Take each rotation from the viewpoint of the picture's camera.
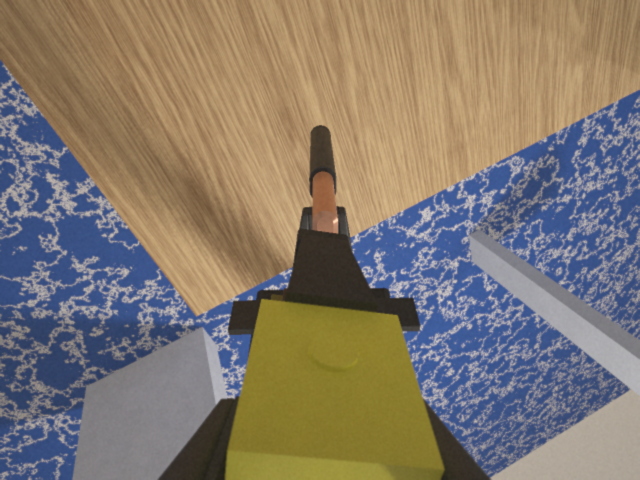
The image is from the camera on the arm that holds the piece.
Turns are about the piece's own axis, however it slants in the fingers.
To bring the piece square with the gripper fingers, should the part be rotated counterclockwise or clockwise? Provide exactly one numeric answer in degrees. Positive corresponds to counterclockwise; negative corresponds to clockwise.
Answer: +9
